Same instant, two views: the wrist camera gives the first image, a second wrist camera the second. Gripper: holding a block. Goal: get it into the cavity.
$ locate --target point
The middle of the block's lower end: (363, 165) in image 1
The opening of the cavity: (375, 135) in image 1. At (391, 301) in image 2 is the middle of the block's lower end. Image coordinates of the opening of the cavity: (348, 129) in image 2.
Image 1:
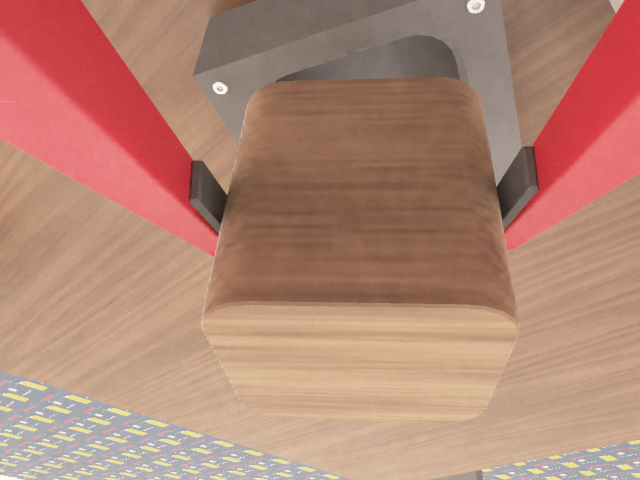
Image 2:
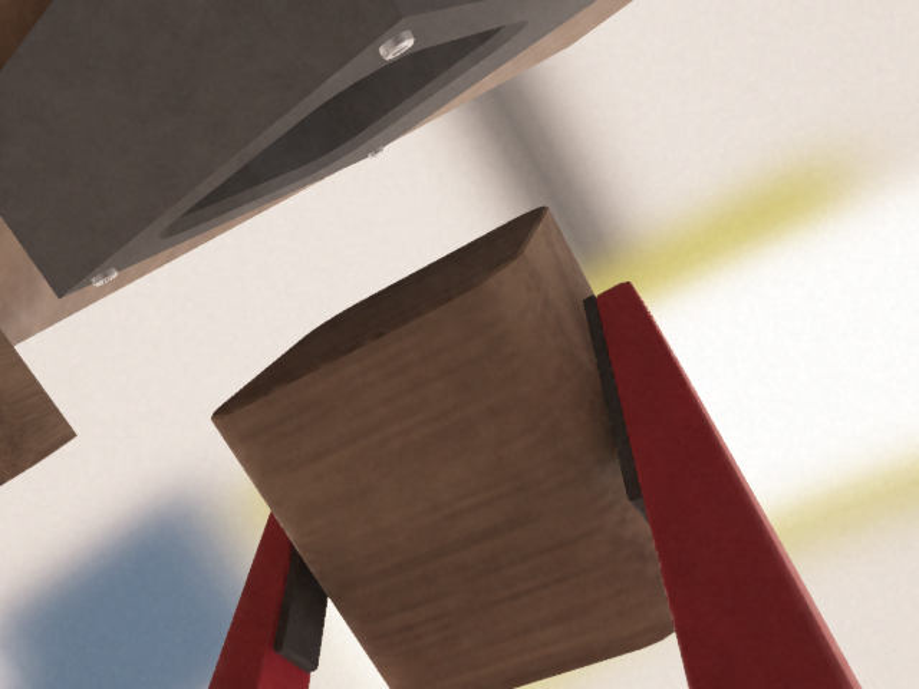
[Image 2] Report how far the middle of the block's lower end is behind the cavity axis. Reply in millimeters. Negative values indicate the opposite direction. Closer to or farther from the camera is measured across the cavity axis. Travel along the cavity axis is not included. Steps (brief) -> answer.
Image 2: leading end at (391, 301), cavity at (348, 129)
Image 1: leading end at (363, 165), cavity at (375, 135)
Let g be the gap along the axis, d the offset away from image 2's camera, and s the offset to the right in image 2
s ≈ -8.4 mm
In image 2 it looks 25.4 mm out along the axis: 0.99 g + 0.12 d = 25.4
In image 1 it looks 7.2 mm out along the axis: 0.67 g + 0.69 d + 0.28 s = 7.2
Solving: g = 27.2 mm, d = -12.5 mm
Answer: -12.5

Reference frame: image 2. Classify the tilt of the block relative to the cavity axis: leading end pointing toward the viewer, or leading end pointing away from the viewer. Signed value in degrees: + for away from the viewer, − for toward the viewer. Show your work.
If it were straight, the block would be seen about 95° from end-on
It's seen about 96° from end-on
Its tail end leans 96 - 95 = 1° away from the viewer, so its leading end points toward the viewer
Answer: -1

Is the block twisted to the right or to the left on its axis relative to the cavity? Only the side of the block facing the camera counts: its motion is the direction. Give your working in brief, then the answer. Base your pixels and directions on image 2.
Across its leading end, its midline runs from (265, 367) to (536, 224)
Matched to the cavity, that would run from (288, 349) to (523, 238)
So it's rolled about 17° to the right
Answer: right

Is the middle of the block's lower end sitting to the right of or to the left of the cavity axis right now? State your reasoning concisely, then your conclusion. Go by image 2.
Leading end at (391, 301), cavity at (348, 129)
Gap along the axis ≈ 27.1 mm
Pushed straight in, it lands at (297, 147)
Its miss has a component of 53.2 px to the left
Scale that way ≈ 6.31 px/mm
Offset = 53.2 / 6.31 = 8.4 mm
Answer: left

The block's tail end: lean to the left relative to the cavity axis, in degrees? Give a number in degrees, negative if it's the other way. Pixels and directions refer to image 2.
1

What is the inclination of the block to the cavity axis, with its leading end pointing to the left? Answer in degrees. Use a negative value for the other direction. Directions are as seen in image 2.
-1

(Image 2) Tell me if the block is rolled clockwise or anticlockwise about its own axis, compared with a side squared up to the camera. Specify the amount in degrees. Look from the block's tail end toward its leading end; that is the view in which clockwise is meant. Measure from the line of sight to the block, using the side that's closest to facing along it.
22° anticlockwise
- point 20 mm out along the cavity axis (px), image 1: (376, 184)
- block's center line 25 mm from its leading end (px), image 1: (361, 248)
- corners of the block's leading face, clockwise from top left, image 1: (238, 80), (489, 74), (458, 230), (274, 230)
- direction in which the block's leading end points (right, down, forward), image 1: [0.06, -0.80, 0.59]
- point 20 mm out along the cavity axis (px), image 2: (410, 233)
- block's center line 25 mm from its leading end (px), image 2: (469, 433)
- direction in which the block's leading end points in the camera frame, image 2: [-0.49, -0.85, -0.19]
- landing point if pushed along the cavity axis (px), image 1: (362, 95)

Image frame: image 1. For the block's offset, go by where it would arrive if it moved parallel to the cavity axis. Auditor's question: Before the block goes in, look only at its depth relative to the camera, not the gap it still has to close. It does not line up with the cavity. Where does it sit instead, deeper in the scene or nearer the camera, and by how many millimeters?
Nearer the camera, 14.7 mm

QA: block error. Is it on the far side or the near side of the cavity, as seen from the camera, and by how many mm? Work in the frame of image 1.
Near side, 14.7 mm
